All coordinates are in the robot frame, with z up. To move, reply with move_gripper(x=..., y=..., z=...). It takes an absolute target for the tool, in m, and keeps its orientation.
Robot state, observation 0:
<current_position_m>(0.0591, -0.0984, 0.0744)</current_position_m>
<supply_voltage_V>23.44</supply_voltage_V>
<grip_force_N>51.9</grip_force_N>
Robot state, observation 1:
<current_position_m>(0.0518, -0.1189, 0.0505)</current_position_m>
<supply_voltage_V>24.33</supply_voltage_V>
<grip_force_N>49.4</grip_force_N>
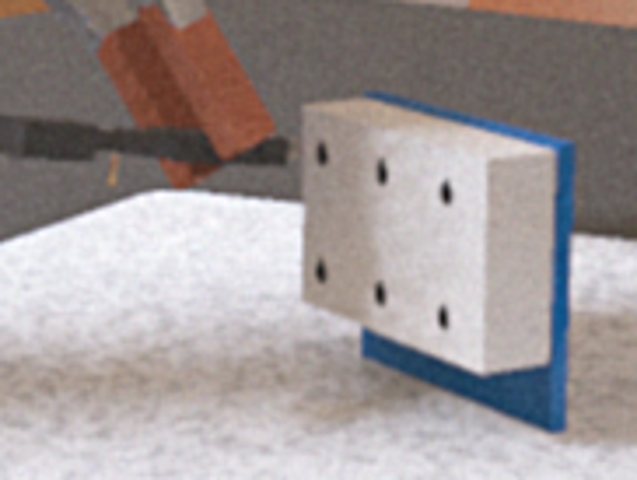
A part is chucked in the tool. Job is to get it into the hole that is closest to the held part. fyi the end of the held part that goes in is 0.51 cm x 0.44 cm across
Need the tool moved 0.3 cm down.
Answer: move_gripper(x=0.0518, y=-0.1189, z=0.0475)
